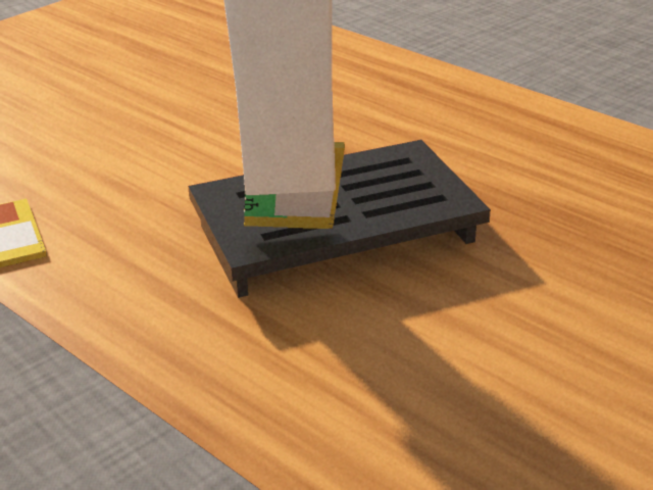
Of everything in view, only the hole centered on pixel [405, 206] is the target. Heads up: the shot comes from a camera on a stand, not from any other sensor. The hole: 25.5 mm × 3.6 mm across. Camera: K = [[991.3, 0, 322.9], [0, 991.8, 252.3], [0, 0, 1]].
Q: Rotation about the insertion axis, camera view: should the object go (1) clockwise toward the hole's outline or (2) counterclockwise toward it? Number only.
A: 2
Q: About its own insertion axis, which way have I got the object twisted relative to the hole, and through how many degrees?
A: Clockwise, through 18 degrees.
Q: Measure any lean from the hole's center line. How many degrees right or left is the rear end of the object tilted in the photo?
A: 6° right.
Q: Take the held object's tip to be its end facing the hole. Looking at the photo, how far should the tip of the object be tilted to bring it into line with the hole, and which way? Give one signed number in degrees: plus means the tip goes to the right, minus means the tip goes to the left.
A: 6°
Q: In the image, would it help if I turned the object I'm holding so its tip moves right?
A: Yes
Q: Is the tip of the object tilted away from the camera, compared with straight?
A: Yes
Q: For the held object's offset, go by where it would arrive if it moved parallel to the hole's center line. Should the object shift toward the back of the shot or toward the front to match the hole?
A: Toward the back
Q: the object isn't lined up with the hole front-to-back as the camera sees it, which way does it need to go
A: back, away from the camera
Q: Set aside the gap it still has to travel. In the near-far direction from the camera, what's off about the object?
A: It's too near the camera.
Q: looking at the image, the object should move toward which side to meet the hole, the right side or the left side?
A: the right side
